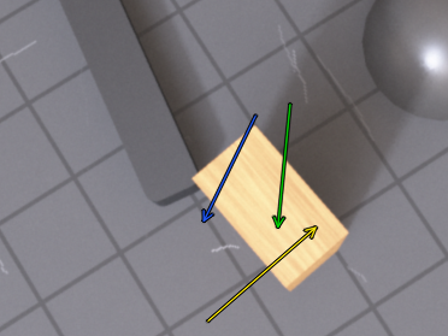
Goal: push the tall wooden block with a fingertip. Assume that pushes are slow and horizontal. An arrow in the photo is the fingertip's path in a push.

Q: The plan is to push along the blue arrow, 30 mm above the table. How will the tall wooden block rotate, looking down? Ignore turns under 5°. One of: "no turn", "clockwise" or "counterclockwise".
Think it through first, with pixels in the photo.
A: The push goes from (255, 115) to (203, 221).
In the photo, it goes mostly down.
The center of mass is at (275, 219). Projected to the push's height, it's at (276, 223).
The push's line passes left of the center of mass.
Pushing down, left of the center of mass, turns it counterclockwise.
Answer: counterclockwise
